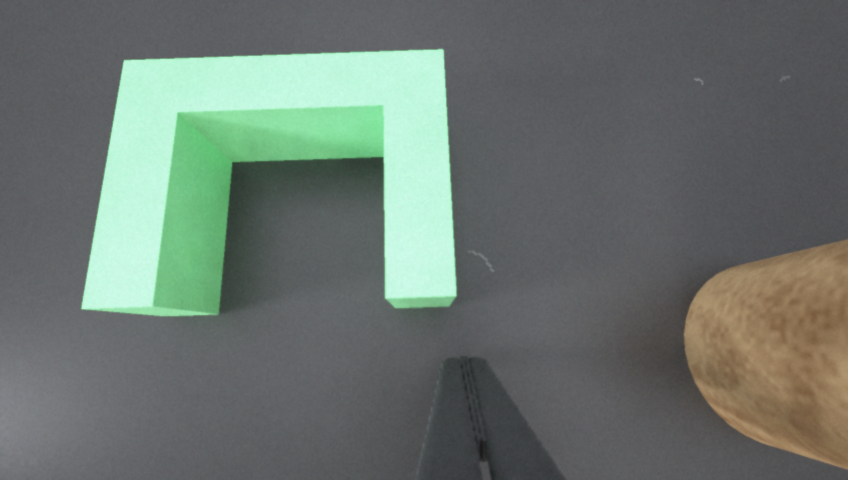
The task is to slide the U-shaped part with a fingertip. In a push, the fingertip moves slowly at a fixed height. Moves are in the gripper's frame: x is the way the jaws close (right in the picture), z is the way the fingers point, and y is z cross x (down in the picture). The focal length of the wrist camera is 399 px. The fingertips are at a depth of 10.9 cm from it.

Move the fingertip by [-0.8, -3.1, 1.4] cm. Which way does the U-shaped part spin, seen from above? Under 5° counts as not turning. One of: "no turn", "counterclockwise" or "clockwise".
counterclockwise
